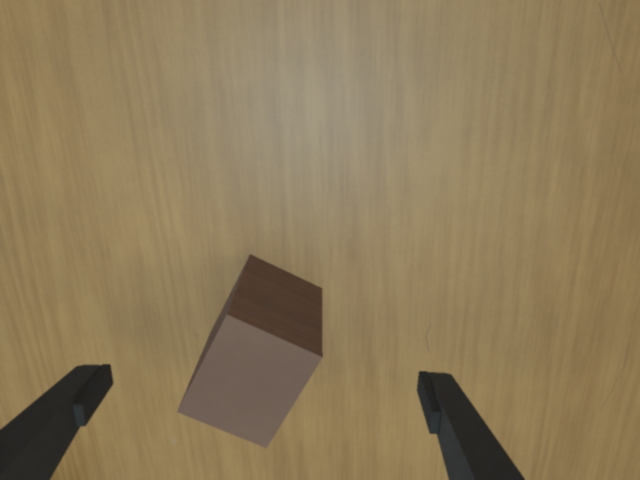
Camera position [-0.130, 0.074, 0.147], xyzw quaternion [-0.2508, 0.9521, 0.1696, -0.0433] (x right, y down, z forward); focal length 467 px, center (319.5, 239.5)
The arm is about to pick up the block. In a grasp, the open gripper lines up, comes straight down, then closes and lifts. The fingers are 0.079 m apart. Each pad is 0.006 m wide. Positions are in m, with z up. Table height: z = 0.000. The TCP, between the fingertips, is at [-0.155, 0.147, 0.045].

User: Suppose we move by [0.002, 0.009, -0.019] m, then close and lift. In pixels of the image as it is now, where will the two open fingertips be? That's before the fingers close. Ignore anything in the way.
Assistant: [123, 353] and [384, 359]

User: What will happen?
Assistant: It's held firmly, and lifts cleanly.

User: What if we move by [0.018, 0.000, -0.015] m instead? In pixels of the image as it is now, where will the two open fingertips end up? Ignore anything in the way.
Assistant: [74, 313] and [353, 319]

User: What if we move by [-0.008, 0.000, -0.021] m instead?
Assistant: [167, 342] and [426, 348]
